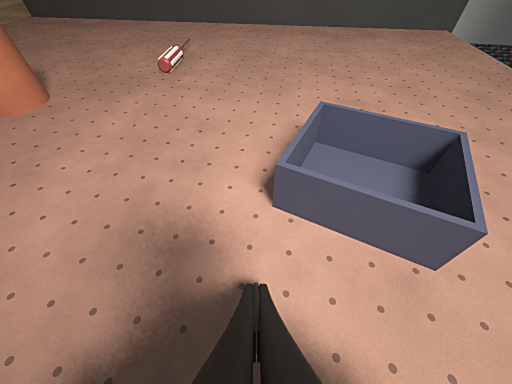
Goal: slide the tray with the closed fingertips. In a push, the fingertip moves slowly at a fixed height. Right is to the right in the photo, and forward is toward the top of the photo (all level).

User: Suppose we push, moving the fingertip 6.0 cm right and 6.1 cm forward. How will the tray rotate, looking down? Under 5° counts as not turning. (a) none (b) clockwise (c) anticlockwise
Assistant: a

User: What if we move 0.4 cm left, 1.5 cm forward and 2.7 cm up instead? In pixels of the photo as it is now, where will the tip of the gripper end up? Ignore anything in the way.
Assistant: [247, 234]

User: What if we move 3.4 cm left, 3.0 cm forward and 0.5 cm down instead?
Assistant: [196, 242]

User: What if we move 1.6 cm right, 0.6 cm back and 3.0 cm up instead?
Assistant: [301, 281]
